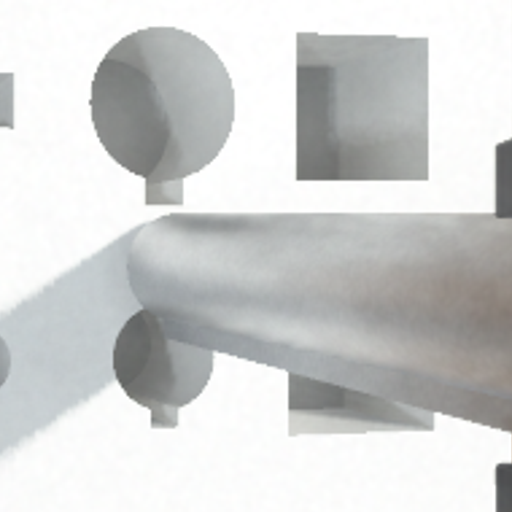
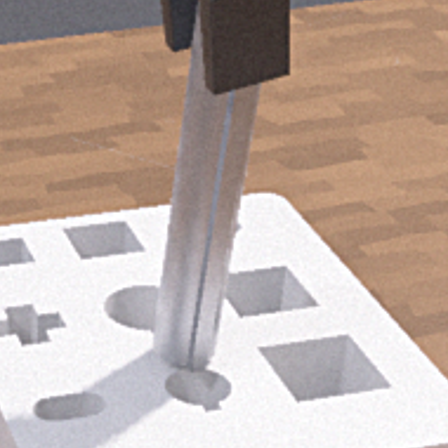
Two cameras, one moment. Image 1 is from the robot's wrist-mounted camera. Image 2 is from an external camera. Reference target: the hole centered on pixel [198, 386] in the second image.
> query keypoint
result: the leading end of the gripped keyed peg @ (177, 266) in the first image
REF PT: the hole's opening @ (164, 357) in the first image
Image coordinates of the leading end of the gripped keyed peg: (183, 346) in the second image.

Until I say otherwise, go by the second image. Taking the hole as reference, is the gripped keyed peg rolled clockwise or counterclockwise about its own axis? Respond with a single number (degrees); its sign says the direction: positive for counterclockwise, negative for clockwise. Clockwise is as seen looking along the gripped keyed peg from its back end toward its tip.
0.0
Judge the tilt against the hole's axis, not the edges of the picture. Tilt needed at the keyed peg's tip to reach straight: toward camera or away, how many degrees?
Toward, 1.7°
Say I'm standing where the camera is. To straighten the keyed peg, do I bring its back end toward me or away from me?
Away
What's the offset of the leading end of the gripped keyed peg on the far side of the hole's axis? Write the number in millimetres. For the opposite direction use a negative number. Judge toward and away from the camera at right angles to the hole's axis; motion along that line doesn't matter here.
16
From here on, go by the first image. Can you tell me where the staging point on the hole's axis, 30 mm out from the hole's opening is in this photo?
(241, 375)
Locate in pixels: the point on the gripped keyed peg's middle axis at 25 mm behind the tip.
(248, 274)
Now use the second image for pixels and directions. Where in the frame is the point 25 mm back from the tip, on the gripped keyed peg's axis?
(194, 275)
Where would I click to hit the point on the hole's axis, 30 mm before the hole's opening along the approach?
(207, 298)
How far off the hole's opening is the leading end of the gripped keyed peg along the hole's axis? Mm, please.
3 mm
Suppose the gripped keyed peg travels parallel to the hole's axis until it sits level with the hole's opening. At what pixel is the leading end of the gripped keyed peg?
(182, 356)
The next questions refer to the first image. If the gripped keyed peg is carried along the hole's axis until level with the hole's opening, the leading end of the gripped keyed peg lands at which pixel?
(170, 266)
